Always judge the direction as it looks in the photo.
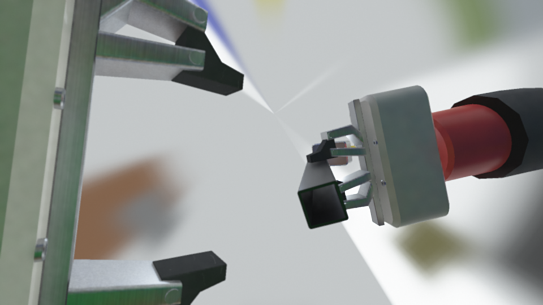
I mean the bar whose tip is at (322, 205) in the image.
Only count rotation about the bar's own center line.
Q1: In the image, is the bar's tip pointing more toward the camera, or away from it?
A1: Toward

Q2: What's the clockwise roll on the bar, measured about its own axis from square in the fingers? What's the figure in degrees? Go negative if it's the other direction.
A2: -6
